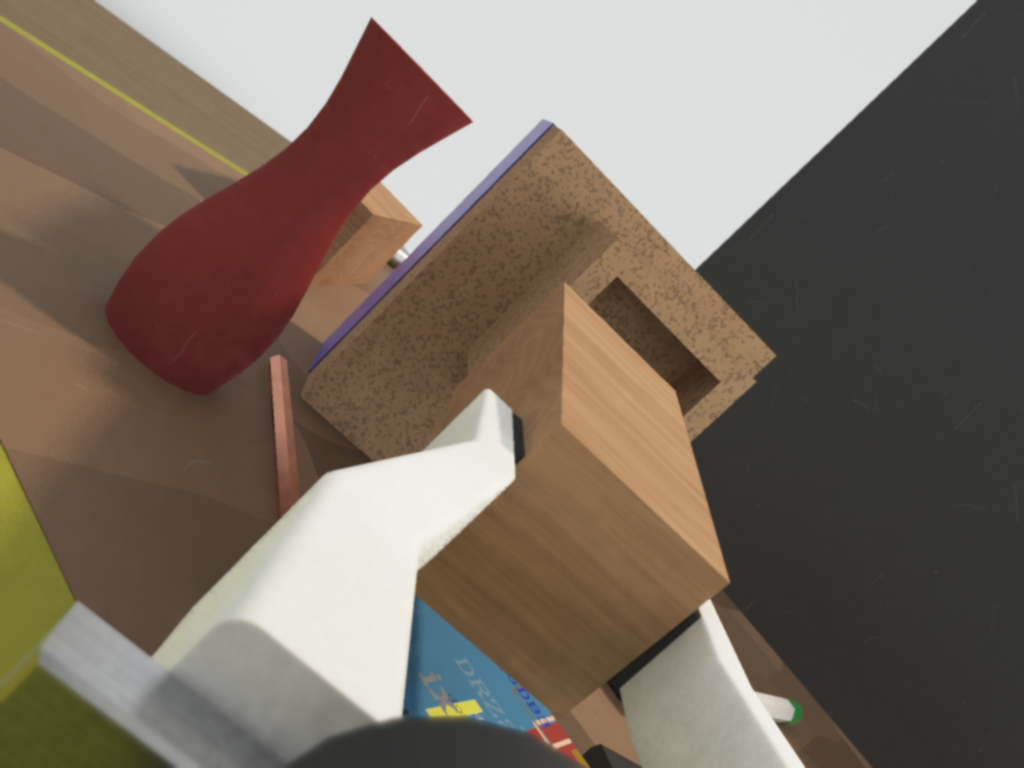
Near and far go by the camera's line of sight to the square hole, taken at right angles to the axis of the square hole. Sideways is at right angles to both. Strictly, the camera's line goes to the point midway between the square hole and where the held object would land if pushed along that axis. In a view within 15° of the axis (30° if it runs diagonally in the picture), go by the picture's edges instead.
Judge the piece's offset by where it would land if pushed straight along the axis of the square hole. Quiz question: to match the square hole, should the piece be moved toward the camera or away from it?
Away from it
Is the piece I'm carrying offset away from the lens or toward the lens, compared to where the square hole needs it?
It's offset toward the lens.
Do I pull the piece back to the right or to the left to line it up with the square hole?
right
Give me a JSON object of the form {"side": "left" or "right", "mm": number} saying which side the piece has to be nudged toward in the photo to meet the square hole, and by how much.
{"side": "right", "mm": 11.4}
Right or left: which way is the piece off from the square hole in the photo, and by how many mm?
Left, 11.4 mm
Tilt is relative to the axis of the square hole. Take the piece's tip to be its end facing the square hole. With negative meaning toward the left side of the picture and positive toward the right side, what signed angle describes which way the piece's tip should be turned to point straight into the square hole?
-7°
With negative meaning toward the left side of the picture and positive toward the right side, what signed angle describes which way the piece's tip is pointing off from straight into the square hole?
+7°
